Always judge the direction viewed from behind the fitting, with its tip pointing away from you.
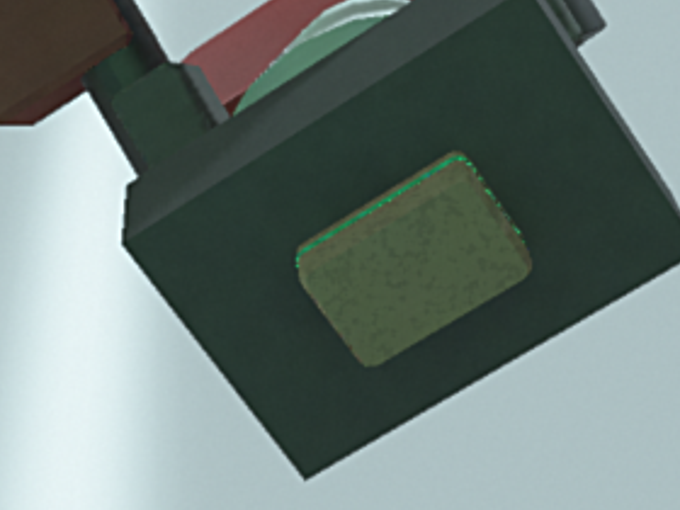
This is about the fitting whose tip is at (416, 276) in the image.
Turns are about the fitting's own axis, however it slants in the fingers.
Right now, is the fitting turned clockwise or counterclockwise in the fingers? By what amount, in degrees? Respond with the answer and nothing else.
clockwise, 1 degree
